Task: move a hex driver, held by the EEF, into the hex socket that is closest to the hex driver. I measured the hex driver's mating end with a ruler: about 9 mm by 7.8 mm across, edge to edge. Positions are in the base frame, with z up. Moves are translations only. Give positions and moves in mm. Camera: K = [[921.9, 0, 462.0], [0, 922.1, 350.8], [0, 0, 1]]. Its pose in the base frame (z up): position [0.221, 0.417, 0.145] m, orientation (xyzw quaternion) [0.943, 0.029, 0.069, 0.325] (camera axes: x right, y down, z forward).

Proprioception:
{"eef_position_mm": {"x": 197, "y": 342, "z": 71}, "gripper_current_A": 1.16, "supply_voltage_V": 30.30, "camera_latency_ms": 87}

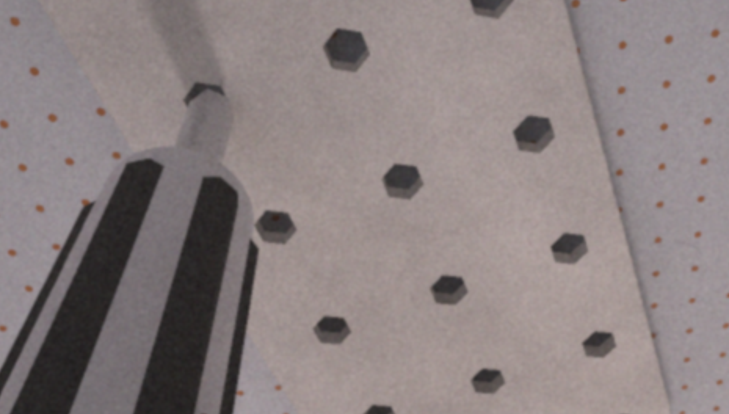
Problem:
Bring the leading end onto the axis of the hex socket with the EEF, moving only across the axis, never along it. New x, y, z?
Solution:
{"x": 196, "y": 342, "z": 71}

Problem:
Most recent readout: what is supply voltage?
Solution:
30.30 V
